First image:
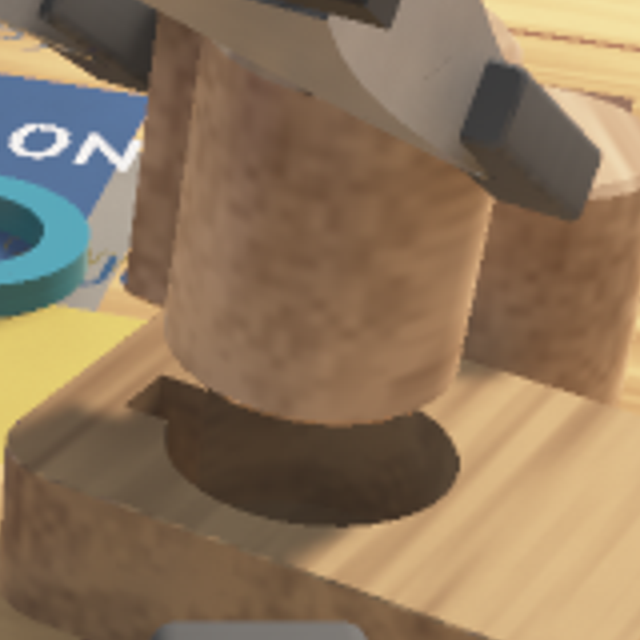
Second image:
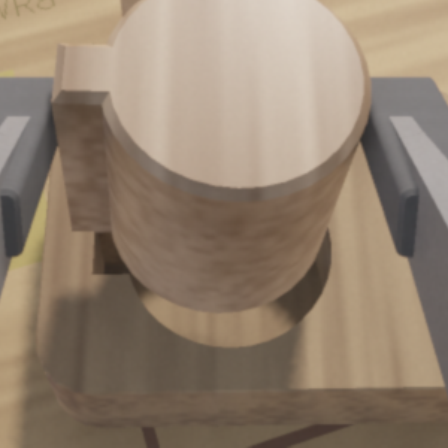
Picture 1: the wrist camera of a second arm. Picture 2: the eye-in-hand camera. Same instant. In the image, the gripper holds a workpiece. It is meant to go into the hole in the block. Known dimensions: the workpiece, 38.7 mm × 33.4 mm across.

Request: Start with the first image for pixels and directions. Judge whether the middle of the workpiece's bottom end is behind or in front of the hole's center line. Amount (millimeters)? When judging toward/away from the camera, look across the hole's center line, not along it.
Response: 1.3 mm behind

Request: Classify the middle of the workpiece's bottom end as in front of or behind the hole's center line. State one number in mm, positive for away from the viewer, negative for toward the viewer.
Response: 1.3
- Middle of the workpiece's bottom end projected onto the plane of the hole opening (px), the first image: x=297, y=440
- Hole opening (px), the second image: x=228, y=246

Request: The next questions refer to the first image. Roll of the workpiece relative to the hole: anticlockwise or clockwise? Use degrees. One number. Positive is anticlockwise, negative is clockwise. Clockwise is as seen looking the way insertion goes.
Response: -0.9
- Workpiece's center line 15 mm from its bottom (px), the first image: x=329, y=232
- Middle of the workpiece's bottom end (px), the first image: x=309, y=350
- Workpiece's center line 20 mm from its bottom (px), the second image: x=225, y=149

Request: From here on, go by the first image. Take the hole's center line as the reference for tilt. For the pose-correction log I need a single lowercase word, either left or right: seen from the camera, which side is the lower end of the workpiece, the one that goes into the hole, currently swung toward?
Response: left

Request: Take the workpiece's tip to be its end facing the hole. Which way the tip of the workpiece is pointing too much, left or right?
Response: It points too much to the left.
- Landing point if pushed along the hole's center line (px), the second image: x=216, y=243
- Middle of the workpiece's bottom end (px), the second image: x=217, y=211

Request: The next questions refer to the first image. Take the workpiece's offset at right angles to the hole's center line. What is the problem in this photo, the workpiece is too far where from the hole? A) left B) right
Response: A

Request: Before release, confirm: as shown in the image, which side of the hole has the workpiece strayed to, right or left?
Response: Left
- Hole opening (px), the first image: x=311, y=447
